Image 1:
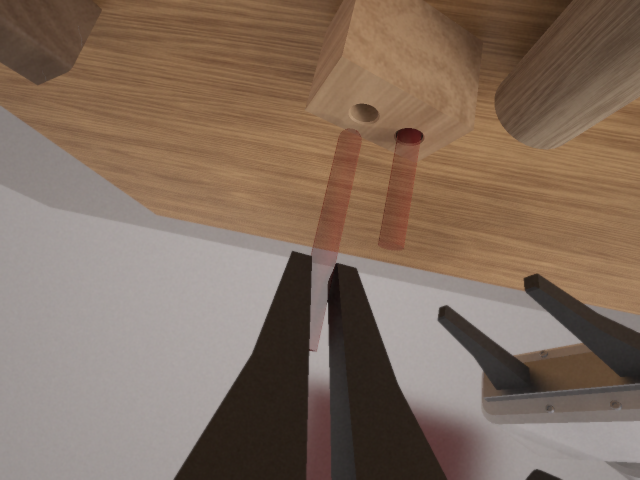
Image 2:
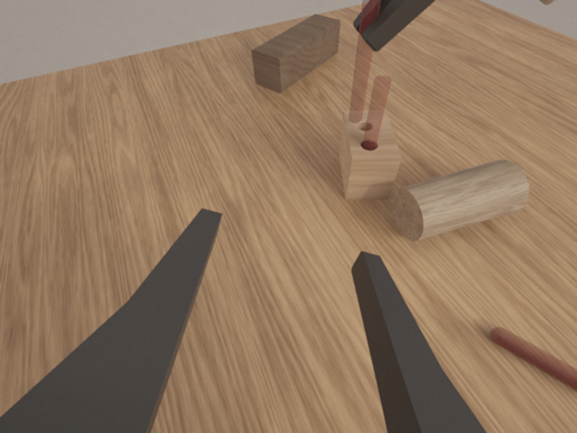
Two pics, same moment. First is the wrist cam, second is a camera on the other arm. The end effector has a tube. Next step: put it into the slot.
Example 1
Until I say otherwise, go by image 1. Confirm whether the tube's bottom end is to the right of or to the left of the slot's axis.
Left
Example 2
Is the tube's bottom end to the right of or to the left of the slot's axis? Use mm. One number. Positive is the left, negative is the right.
2.8
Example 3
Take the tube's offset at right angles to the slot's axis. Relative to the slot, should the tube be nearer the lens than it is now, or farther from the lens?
Nearer
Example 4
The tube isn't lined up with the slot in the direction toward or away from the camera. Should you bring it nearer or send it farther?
Nearer
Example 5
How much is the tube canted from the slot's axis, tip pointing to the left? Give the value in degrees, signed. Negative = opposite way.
0
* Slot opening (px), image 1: (363, 114)
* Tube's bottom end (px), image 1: (352, 130)
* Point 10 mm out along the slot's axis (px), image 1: (358, 139)
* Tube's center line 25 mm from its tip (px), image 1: (337, 194)
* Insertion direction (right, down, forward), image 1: [0.21, -0.94, 0.27]
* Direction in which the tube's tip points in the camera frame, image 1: [0.22, -0.94, 0.25]
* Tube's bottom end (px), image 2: (354, 122)
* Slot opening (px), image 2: (364, 125)
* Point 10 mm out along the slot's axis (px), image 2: (367, 112)
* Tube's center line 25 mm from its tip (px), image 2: (359, 85)
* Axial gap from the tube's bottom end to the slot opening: 2.9 mm
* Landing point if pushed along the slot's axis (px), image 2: (354, 125)
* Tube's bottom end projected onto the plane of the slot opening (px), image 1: (353, 123)
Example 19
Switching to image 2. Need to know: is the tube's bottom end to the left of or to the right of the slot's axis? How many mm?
6.6 mm left
